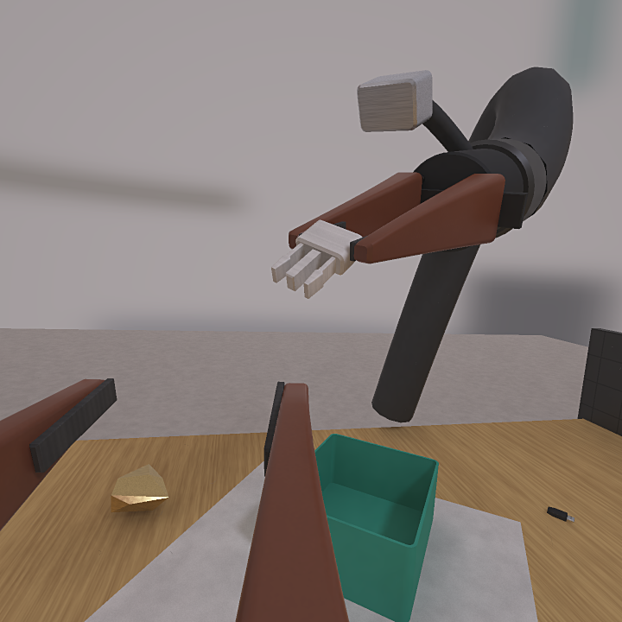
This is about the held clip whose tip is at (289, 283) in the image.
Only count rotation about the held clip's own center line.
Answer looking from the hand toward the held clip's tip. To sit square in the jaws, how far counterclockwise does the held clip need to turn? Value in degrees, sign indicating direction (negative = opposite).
-14
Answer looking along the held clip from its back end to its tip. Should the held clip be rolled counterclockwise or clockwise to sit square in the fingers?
clockwise
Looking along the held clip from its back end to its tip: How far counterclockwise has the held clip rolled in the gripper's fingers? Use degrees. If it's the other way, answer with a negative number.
14
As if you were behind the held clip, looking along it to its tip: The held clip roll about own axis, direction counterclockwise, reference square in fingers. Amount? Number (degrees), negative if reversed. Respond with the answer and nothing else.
14
